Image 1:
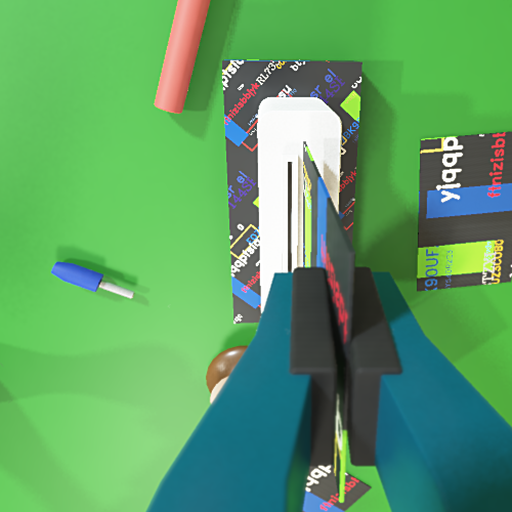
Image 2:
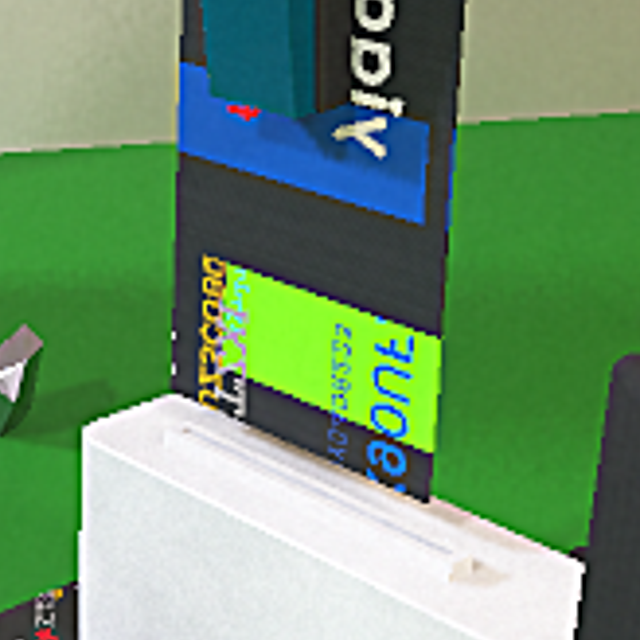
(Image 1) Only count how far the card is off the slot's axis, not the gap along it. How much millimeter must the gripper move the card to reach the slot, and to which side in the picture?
6 mm to the left
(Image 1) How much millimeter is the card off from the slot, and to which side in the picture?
6 mm to the right
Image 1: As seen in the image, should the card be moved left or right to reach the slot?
Left
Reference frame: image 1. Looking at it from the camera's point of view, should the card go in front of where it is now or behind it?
behind
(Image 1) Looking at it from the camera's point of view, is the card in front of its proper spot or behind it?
front
